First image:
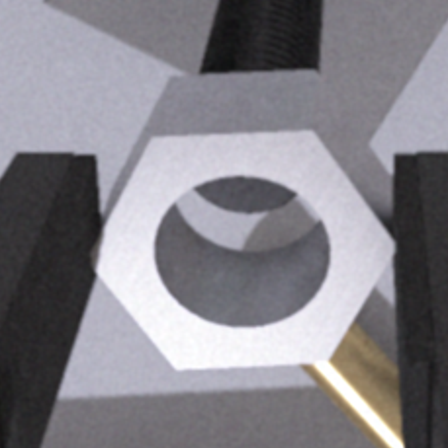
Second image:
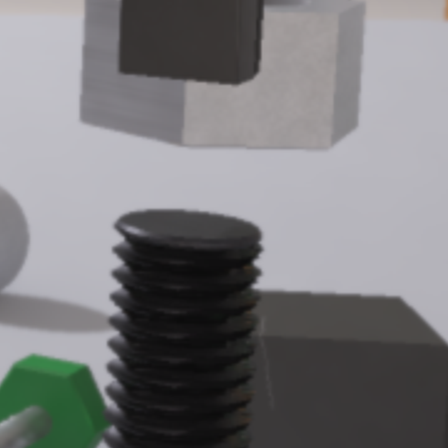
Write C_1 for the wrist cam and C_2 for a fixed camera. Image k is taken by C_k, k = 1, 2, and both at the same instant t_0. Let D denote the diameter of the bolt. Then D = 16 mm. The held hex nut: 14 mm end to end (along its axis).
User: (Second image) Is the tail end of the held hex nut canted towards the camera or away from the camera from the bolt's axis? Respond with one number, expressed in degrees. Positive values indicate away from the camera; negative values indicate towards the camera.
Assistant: 0

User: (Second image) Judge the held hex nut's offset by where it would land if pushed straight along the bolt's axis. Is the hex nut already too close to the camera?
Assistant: Yes

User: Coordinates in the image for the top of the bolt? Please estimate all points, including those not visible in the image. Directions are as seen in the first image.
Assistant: (246, 157)

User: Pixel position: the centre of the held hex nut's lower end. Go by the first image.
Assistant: (251, 182)

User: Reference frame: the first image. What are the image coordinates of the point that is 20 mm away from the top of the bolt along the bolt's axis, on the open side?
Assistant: (231, 254)

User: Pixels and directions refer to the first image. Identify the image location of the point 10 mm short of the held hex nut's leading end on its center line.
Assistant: (245, 233)

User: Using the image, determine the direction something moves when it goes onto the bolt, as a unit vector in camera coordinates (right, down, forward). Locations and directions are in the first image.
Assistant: [-0.01, -0.33, 0.95]

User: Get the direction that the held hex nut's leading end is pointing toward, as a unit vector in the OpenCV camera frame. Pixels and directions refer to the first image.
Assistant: [-0.01, -0.33, 0.95]

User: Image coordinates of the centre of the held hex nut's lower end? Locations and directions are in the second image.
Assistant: (219, 126)

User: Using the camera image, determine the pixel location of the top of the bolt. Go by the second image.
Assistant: (188, 223)

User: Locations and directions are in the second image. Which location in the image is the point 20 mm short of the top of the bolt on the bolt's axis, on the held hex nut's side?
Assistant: (199, 36)

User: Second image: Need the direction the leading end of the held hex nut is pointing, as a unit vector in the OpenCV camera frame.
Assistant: [-0.03, 0.99, 0.10]

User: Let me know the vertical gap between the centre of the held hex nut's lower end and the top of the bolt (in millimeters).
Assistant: 10.9 mm

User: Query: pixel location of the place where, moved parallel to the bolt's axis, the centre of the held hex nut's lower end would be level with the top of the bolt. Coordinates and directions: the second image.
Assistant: (213, 229)

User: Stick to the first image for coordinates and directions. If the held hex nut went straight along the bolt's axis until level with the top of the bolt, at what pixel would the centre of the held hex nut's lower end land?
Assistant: (258, 133)

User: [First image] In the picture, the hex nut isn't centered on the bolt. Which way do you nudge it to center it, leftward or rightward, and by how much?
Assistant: Leftward, 1.0 mm
